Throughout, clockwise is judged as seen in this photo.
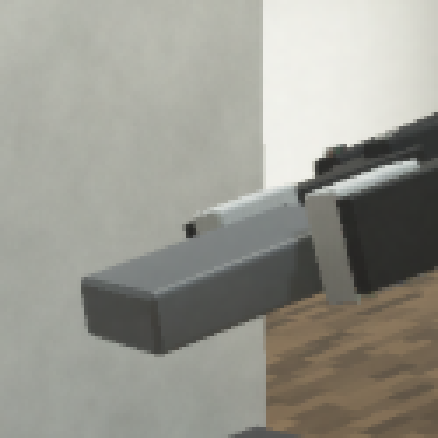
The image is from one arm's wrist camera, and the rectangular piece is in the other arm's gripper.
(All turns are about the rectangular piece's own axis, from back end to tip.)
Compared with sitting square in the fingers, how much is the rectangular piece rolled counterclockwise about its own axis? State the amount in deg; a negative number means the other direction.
-11
